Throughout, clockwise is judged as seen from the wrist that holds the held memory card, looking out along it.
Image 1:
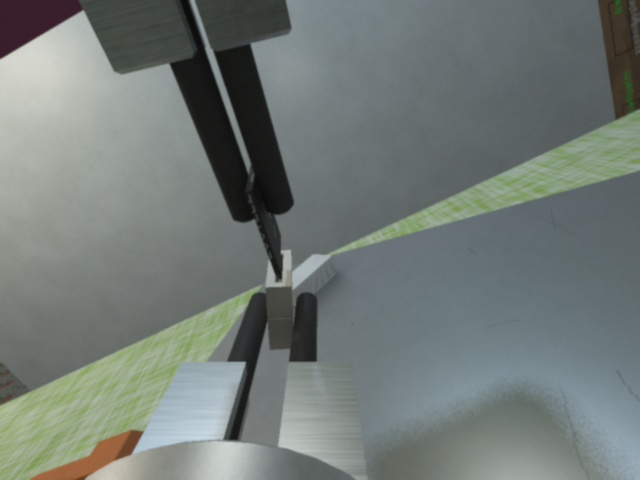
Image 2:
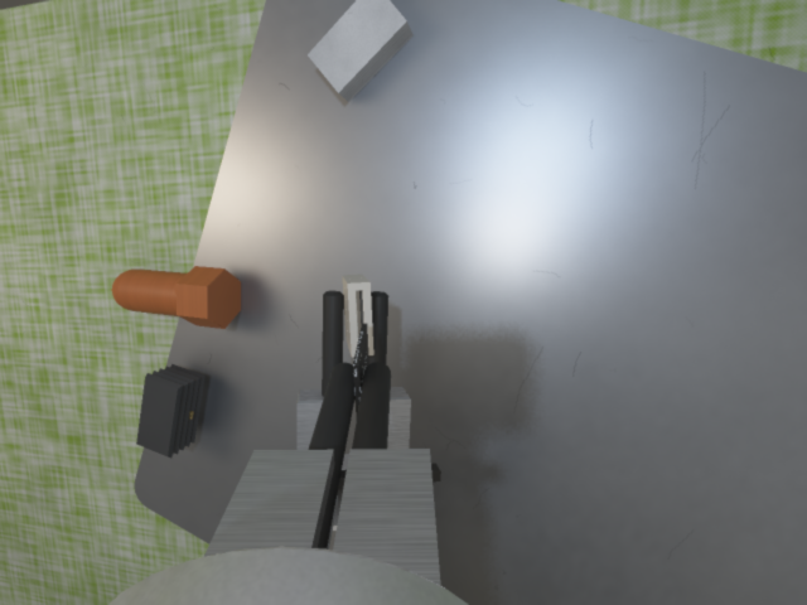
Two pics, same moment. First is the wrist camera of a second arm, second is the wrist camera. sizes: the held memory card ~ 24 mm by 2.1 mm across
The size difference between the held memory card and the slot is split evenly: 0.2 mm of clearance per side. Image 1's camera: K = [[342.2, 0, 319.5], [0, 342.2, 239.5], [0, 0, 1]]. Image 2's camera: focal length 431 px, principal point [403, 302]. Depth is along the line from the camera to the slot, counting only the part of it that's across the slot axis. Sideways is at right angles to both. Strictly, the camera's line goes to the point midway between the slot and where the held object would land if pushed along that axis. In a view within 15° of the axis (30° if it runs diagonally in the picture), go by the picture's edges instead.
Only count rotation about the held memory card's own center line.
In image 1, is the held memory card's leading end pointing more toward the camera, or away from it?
away
